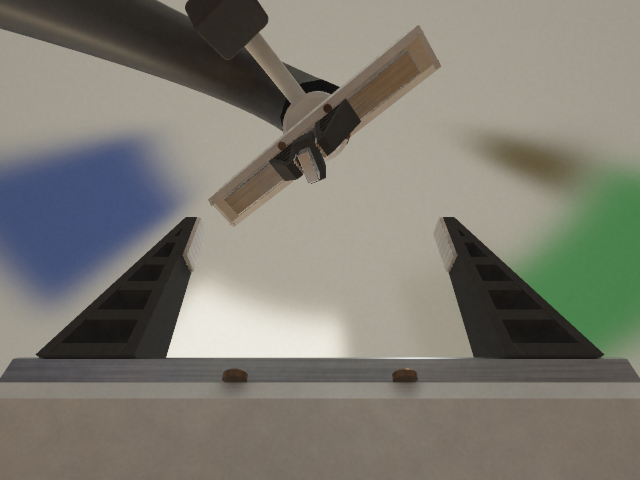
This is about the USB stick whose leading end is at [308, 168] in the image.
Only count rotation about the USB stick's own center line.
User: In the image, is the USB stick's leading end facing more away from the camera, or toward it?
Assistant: toward
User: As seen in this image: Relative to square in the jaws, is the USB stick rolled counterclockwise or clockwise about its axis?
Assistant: clockwise
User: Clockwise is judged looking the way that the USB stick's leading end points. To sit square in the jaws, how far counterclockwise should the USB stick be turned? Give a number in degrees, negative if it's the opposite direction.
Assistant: -16
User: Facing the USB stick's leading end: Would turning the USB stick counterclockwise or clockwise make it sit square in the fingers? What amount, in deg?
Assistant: counterclockwise, 16°
